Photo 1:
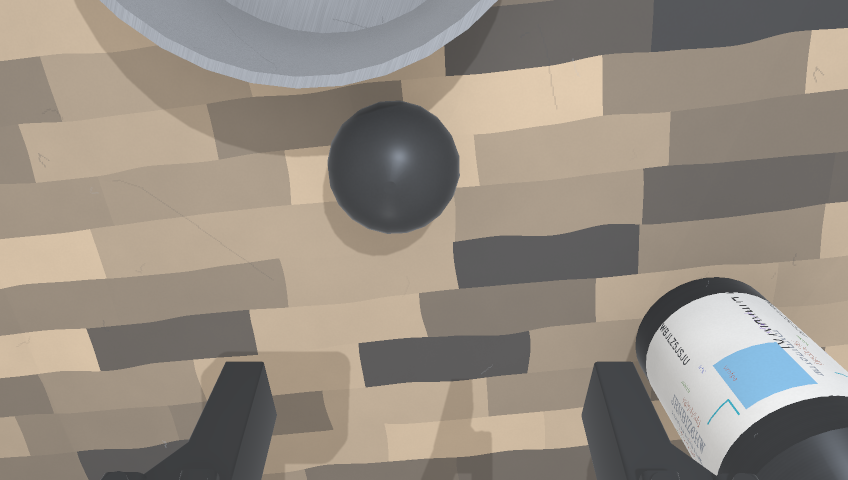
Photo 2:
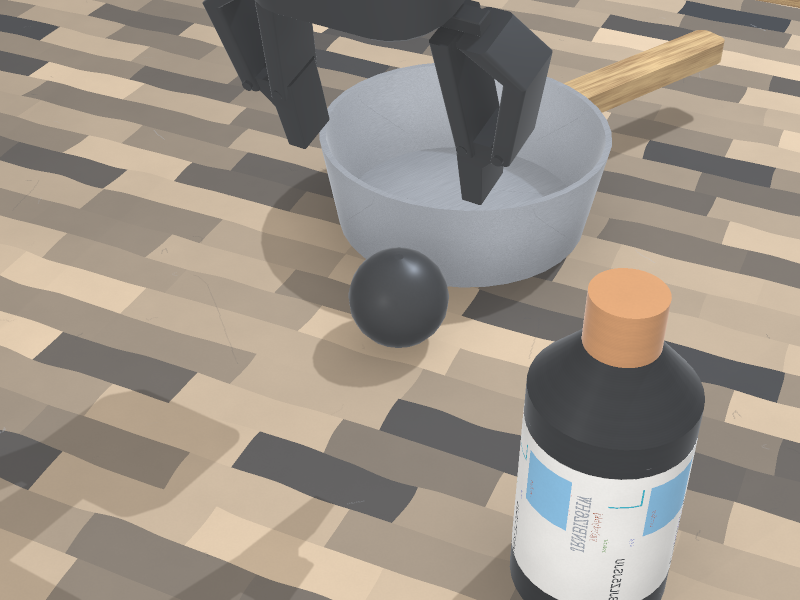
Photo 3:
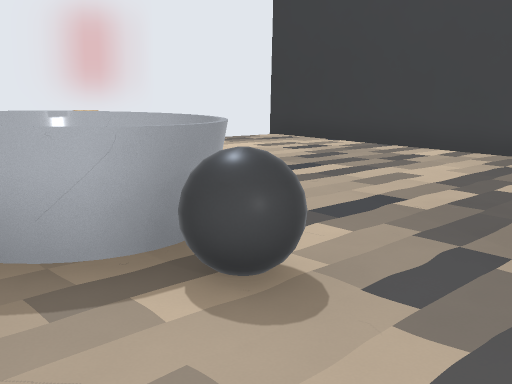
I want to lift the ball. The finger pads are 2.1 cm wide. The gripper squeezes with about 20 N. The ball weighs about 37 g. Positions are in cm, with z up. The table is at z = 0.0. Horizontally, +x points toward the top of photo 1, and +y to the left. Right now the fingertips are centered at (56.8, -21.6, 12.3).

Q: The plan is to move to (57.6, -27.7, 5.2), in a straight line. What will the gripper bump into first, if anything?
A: Nothing

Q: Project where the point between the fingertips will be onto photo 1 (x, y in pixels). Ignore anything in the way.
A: (605, 243)

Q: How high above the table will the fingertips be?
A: 5.2 cm

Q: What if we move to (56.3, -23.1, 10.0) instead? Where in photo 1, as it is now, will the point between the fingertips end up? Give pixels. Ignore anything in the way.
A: (482, 352)

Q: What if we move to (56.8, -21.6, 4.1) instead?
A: (428, 252)

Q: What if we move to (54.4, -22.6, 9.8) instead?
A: (463, 405)
